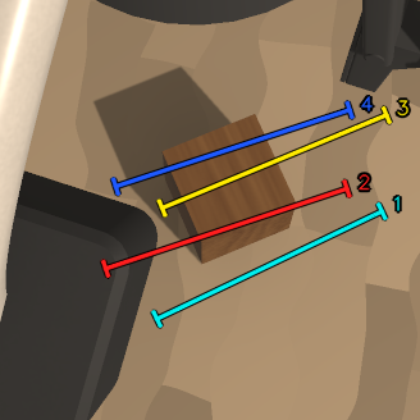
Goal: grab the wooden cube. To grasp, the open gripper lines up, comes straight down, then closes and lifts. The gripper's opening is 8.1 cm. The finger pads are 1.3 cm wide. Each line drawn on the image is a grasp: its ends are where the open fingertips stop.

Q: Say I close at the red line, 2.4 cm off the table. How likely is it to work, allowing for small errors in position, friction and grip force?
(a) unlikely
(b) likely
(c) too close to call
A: b
